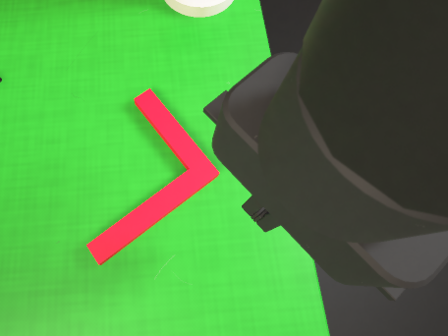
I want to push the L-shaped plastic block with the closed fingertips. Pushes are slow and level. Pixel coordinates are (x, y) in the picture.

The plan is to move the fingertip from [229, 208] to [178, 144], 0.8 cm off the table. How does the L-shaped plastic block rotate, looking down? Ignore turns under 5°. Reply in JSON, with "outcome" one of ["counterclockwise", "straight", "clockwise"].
{"outcome": "counterclockwise"}
